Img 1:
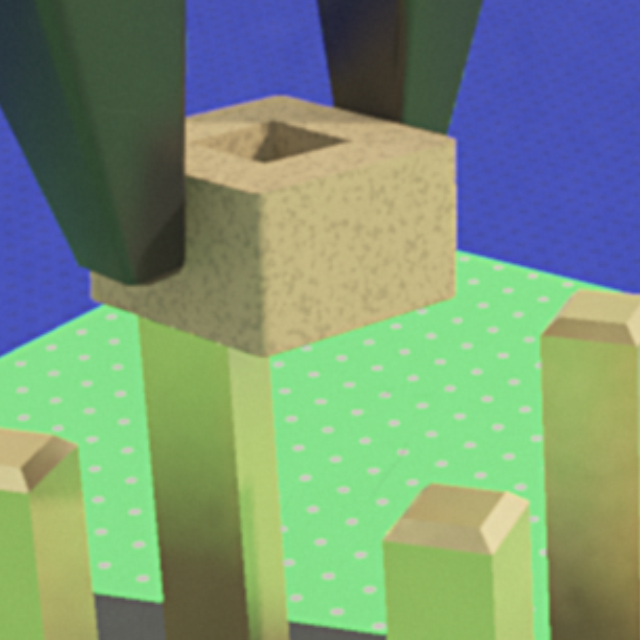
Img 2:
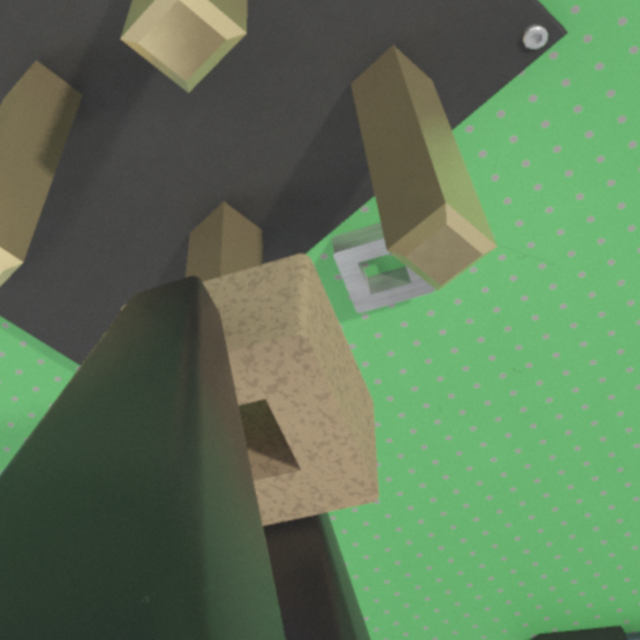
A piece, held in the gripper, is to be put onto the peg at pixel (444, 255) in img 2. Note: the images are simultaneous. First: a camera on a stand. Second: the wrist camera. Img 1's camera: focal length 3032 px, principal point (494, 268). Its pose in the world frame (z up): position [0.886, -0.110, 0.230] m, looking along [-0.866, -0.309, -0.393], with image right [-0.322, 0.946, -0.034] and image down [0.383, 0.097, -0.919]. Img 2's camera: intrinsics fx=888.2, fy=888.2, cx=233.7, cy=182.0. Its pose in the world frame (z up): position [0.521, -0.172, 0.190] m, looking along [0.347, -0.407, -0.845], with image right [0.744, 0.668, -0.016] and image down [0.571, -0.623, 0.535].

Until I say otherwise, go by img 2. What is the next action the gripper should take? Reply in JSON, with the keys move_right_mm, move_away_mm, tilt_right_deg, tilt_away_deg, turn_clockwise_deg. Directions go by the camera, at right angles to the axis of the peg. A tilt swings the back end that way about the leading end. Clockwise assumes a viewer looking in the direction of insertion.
{"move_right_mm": 33.2, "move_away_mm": -3.5, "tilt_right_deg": 4, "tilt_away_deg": 5, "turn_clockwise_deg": -25}

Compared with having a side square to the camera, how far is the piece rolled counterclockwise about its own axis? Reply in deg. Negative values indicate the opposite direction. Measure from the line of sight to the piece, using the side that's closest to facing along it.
28
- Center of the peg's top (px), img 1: (455, 504)
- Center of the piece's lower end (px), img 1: (274, 298)
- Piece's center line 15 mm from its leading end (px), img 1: (270, 175)
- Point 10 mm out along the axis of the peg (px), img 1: (452, 424)
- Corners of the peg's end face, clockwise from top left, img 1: (431, 482), (506, 491), (480, 528), (404, 518)
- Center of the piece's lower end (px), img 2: (248, 356)
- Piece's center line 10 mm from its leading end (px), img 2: (243, 400)
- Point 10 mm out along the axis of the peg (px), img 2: (455, 294)
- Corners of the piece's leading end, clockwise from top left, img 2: (117, 305), (307, 250), (375, 406), (198, 448)
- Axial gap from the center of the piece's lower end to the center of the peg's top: 15 mm
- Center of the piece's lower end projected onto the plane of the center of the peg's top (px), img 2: (249, 297)
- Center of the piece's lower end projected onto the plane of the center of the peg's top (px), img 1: (281, 409)

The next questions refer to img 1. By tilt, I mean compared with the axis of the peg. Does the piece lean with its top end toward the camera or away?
away

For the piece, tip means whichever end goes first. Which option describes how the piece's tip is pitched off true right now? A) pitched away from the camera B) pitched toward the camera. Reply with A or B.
B

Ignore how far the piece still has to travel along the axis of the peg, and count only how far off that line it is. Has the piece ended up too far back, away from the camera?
Yes

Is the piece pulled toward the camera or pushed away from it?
pushed
